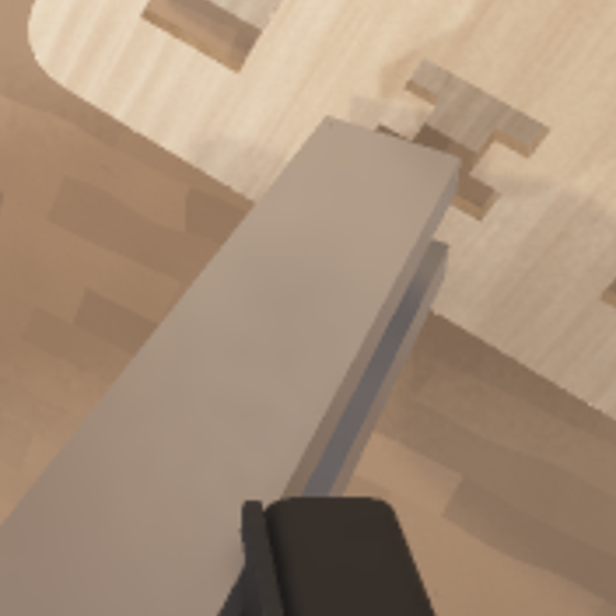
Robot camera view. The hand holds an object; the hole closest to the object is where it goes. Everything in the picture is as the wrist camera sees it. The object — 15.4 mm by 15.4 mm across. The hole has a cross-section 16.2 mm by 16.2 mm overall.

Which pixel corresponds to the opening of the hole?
[452, 140]
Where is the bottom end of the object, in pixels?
[384, 194]
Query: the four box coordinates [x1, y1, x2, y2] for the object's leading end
[316, 116, 459, 275]
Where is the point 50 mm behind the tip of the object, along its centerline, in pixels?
[196, 500]
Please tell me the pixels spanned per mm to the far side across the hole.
7.0
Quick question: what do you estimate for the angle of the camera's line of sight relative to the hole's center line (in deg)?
34°
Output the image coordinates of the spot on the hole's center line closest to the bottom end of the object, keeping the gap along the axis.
[448, 194]
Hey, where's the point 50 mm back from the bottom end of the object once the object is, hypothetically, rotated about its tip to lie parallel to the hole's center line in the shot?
[319, 592]
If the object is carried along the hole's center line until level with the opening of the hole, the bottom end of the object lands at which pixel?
[393, 141]
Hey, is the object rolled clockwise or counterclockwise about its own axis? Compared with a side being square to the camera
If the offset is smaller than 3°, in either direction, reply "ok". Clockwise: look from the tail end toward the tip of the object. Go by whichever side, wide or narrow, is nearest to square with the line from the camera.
Counterclockwise
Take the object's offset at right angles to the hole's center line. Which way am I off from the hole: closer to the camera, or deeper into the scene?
Deeper into the scene.
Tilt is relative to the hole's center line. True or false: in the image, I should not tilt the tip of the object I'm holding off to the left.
False
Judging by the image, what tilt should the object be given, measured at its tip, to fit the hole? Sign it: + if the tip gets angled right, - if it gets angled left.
-12°
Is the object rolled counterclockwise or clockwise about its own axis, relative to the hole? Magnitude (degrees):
Counterclockwise, 23°
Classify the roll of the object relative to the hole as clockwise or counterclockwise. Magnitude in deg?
Counterclockwise, 23°
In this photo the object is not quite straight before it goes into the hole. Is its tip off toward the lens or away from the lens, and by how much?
Away from the lens, 4°
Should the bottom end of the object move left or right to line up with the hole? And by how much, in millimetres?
Right, 6.8 mm
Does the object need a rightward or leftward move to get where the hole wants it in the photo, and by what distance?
Rightward, 6.8 mm
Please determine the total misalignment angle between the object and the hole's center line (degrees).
12°
